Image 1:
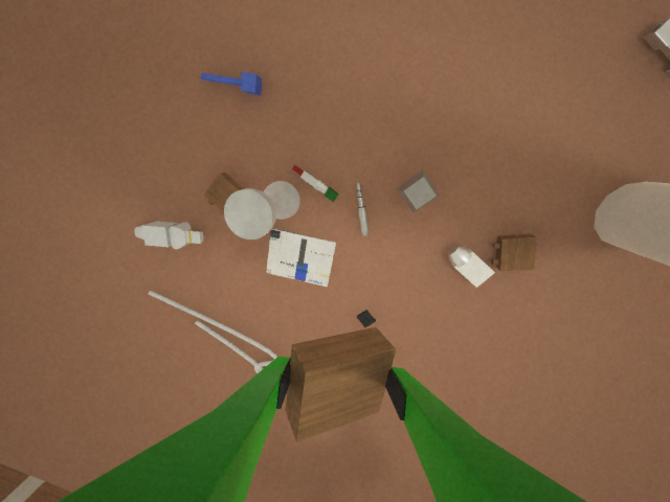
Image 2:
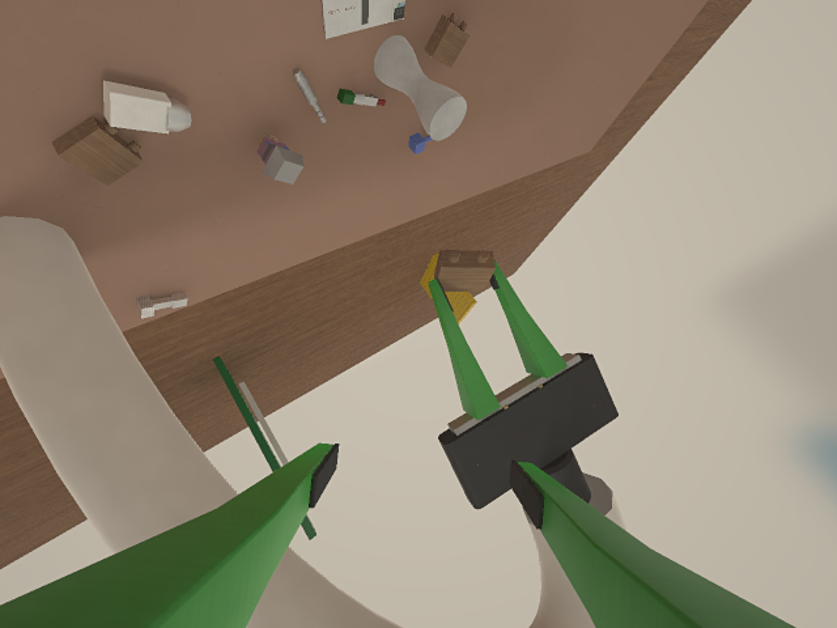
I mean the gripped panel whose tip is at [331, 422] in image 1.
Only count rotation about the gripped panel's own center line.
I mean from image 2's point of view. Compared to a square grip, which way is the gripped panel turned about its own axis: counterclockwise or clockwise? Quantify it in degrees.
clockwise, 28°
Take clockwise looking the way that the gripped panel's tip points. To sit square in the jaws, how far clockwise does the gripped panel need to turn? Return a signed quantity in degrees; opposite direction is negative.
+28
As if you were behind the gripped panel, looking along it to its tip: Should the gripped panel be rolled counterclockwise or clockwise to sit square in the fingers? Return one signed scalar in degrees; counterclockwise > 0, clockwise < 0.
-28
